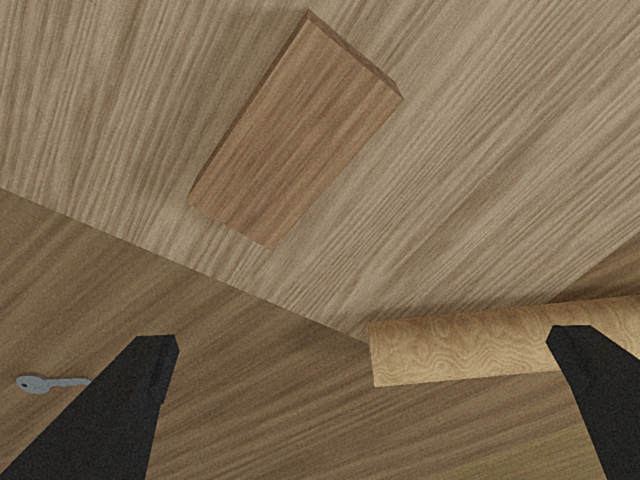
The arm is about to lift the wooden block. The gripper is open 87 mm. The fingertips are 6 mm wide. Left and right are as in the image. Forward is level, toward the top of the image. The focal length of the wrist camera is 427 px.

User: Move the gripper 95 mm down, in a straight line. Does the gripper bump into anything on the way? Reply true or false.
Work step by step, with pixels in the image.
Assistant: Path of the gripper's tip: (363, 337) to (340, 158)
Height above the table: 111 mm to 16 mm
After 89 mm, a finger hits the wooden block at (233, 173).
Answer: true
